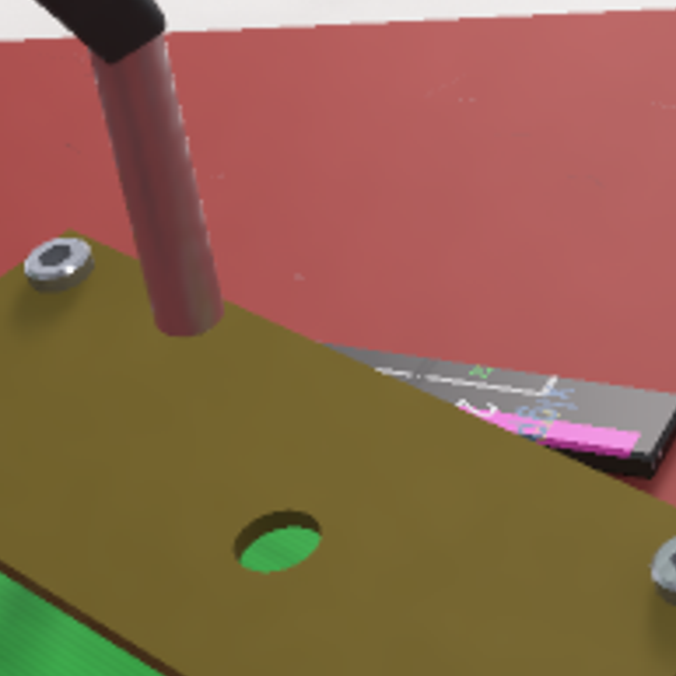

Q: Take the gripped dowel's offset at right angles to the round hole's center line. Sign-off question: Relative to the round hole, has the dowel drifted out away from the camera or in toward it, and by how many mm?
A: In toward the camera, 2.3 mm
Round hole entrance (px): x=277, y=540
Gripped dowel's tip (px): x=190, y=318
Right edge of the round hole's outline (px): x=320, y=526
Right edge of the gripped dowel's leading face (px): x=224, y=309
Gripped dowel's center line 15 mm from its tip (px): x=153, y=161
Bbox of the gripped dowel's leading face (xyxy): [155, 296, 225, 340]
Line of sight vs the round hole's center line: 51 degrees
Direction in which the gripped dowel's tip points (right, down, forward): [0.16, 0.78, 0.60]
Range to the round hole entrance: 22.0 cm
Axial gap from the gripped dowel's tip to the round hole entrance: 25.8 mm
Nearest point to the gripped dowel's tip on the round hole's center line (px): x=197, y=299
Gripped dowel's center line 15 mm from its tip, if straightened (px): x=137, y=160
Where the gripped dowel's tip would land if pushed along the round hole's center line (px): x=271, y=560
